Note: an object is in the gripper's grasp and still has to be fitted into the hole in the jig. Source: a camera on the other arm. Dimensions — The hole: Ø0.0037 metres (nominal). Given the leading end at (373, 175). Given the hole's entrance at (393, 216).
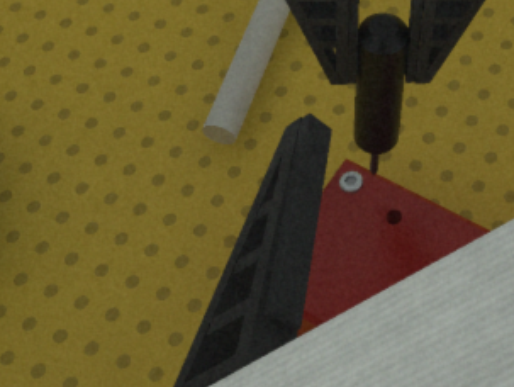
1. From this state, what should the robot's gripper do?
Swing the object's back end 8° left and 3° away from the camera, pivoting on its leading end. Move the object 2.3 mm right and 7.5 mm towards the camera. Then slide it straight in.
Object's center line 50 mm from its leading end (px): (382, 46)
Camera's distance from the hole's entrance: 26.1 cm
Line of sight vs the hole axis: 28°
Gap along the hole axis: 7.1 mm
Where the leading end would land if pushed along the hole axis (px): (377, 190)
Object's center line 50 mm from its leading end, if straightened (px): (342, 44)
